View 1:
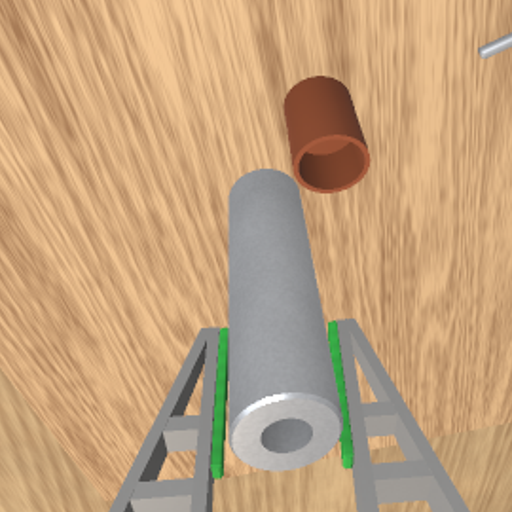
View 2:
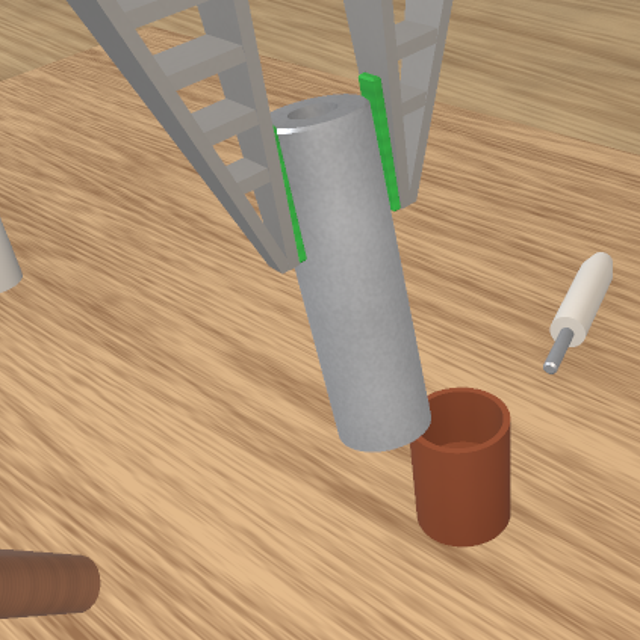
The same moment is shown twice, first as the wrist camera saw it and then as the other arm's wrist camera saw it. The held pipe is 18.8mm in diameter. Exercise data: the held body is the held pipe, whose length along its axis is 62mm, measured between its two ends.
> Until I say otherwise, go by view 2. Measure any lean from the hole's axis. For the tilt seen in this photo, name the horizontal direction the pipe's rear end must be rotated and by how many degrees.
Right, 5.6°
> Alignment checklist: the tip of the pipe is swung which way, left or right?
right
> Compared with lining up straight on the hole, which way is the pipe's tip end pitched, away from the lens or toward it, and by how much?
Toward the lens, 7.3°
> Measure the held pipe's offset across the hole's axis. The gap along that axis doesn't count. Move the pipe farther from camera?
Yes
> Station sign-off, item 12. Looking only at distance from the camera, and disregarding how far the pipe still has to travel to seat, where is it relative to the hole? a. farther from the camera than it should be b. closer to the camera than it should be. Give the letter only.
b
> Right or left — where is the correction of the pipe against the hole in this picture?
Right
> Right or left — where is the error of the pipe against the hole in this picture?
Left
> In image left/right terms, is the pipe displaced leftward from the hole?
Yes
